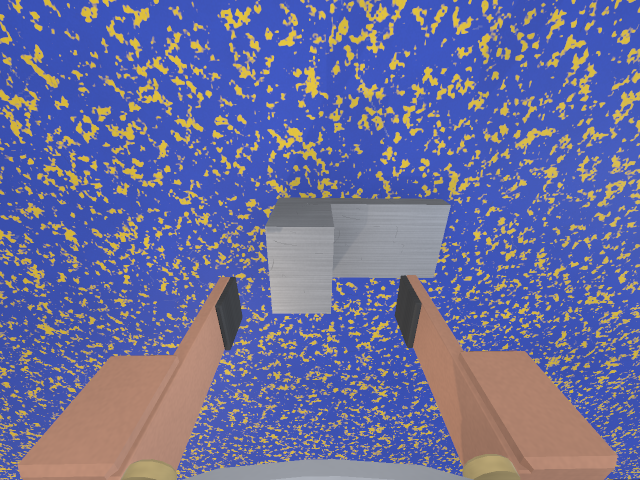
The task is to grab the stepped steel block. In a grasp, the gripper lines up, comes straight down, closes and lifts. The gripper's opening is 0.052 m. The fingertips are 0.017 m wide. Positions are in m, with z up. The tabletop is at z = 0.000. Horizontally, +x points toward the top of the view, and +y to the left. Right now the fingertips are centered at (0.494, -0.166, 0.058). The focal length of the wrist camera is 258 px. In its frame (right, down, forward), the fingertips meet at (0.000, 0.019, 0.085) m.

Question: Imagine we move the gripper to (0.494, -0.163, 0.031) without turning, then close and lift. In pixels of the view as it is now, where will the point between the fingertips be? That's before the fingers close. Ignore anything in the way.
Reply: (311, 258)

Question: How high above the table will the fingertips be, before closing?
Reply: 0.031 m

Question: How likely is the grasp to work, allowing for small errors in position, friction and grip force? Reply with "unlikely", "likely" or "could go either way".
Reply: likely

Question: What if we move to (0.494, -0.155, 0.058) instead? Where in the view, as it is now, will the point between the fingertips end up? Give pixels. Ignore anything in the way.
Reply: (282, 296)

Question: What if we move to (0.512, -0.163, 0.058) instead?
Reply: (308, 250)

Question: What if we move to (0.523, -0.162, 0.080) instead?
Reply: (297, 250)

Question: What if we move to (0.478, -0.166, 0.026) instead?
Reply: (318, 282)

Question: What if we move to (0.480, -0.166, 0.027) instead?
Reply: (318, 280)

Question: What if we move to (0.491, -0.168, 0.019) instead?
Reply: (322, 251)
